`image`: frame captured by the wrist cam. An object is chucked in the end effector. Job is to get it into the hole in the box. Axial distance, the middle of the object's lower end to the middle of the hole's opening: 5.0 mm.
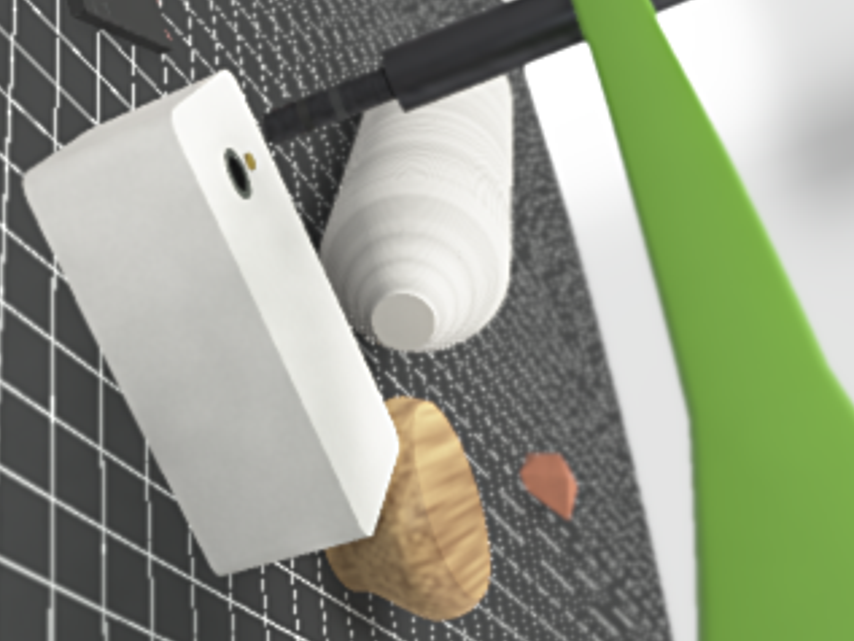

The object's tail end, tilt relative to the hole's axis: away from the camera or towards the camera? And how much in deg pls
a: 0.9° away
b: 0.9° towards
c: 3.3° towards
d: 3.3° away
d

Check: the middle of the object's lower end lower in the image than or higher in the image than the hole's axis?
higher

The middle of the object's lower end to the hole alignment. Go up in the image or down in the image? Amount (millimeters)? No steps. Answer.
3.0 mm down

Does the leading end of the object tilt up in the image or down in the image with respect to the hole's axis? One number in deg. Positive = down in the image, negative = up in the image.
-1.4

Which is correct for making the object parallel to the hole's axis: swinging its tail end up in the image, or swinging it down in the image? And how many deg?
1.4° up

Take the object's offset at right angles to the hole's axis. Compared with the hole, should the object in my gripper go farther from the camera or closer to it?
It should go farther from the camera.

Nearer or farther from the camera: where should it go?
farther

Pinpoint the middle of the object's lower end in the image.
(265, 130)

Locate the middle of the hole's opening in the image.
(237, 173)

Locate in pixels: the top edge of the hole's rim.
(230, 156)

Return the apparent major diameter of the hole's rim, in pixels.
38

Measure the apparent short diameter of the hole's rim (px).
12

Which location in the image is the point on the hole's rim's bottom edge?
(244, 191)

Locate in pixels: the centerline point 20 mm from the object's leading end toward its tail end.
(450, 58)

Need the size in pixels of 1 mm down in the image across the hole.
9.7

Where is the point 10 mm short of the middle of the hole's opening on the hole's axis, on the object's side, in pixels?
(324, 138)

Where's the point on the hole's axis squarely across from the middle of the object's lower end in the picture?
(280, 156)

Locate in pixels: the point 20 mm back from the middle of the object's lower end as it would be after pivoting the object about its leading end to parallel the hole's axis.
(447, 54)

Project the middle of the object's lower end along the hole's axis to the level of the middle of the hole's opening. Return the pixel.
(222, 148)
